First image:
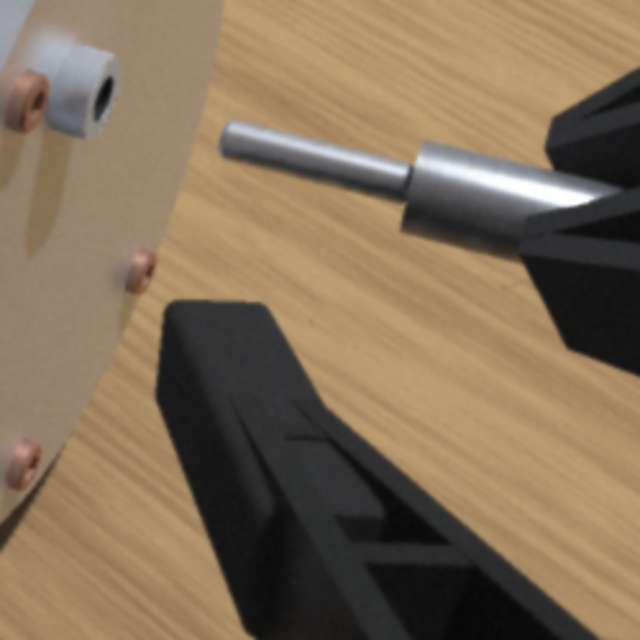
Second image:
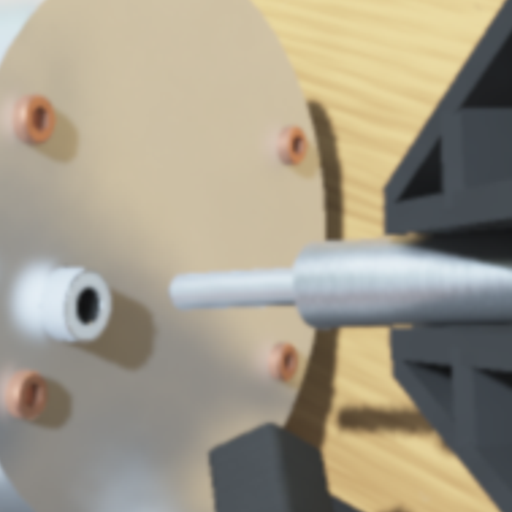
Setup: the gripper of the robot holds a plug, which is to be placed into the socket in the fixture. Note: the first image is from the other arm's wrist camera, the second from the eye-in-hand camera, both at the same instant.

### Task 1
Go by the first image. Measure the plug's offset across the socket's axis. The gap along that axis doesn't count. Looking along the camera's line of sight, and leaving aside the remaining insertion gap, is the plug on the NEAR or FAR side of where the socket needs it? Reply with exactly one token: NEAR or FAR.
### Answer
FAR

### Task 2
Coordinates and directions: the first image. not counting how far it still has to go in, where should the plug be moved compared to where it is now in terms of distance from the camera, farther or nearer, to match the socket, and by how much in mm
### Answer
nearer, 3.1 mm

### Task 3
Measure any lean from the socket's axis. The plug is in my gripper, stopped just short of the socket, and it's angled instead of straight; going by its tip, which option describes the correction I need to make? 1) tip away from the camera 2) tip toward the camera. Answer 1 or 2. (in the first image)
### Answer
1

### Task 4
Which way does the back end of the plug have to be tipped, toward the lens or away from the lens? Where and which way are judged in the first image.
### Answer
Toward the lens

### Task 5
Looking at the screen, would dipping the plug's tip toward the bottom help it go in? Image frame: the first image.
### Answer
No

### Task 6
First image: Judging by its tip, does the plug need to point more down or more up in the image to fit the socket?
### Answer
up
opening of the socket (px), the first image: [102, 98]
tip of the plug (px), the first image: [222, 137]
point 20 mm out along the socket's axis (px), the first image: [301, 166]
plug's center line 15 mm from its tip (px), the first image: [379, 177]
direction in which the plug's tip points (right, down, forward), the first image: [-0.92, -0.24, 0.32]
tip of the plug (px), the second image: [177, 292]
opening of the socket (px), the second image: [88, 305]
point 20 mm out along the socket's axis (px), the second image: [227, 318]
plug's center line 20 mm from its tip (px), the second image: [332, 284]
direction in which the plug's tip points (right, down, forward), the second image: [-0.72, 0.03, 0.70]
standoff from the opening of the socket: 11.5 mm
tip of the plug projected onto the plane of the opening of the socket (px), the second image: [100, 286]
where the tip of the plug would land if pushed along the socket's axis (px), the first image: [111, 100]
